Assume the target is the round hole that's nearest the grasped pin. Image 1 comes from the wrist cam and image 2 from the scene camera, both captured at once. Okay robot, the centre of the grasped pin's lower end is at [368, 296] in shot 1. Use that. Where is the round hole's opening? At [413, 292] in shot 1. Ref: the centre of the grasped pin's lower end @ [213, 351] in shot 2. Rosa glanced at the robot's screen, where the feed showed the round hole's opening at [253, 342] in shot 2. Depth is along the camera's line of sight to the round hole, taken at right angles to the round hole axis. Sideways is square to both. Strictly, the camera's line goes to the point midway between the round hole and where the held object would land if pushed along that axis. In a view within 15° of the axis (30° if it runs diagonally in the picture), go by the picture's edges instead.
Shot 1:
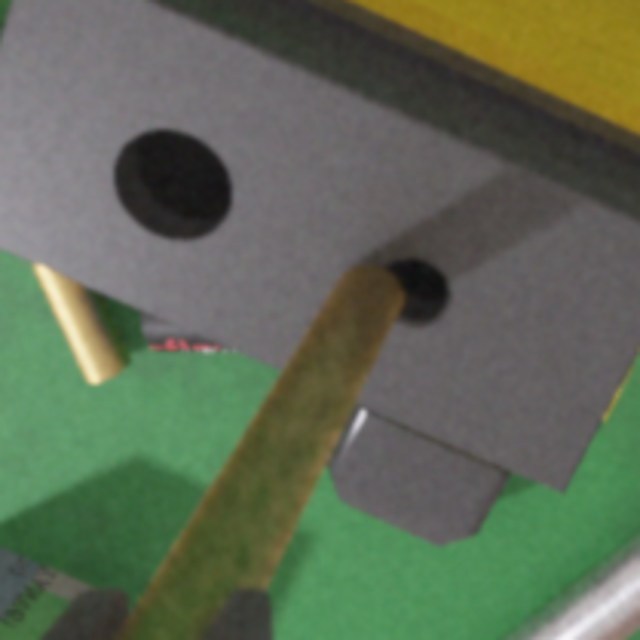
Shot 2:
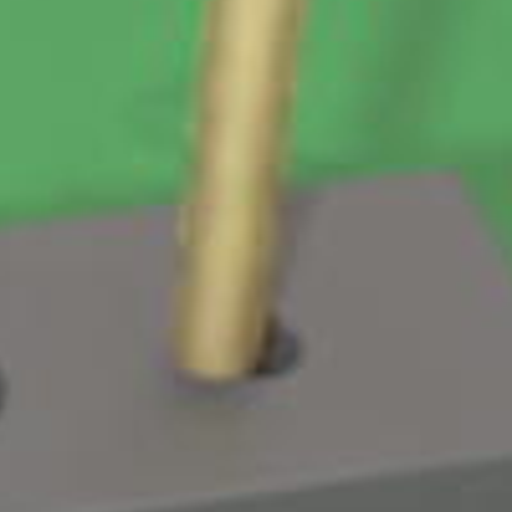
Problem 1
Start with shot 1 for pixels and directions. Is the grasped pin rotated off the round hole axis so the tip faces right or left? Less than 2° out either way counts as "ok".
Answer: ok

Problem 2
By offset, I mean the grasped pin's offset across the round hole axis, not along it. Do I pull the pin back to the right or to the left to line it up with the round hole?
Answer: right

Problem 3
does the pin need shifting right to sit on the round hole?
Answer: yes

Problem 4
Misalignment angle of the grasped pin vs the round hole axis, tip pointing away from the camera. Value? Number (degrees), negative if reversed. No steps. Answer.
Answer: 7

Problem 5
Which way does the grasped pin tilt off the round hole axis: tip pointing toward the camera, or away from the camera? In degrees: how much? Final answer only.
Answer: Away, 7°

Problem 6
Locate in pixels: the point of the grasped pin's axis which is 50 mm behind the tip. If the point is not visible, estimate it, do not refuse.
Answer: [238, 533]

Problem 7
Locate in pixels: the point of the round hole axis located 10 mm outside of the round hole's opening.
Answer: [390, 335]

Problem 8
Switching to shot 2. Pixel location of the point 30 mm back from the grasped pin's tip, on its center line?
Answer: [247, 62]

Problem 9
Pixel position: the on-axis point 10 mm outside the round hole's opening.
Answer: [265, 258]

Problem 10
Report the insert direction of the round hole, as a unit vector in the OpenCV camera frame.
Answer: [0.01, 0.77, 0.64]

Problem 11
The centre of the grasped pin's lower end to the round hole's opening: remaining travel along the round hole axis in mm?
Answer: 2 mm

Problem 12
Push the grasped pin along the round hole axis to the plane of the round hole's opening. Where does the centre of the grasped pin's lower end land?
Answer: [211, 363]

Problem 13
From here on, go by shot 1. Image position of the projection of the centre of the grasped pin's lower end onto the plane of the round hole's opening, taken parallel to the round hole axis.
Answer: [372, 290]
